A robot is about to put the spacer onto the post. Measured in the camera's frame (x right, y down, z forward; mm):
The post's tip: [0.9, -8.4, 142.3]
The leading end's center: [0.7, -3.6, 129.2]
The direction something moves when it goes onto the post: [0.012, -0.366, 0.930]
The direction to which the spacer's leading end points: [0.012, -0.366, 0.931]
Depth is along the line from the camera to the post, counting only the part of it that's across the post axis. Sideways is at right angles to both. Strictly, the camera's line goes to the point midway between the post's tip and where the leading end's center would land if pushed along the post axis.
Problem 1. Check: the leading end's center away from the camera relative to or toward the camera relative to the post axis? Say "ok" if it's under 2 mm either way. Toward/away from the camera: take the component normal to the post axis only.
ok
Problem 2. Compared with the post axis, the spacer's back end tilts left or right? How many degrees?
0.0 deg
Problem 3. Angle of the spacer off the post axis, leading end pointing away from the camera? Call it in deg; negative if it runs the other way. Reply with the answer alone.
0.0
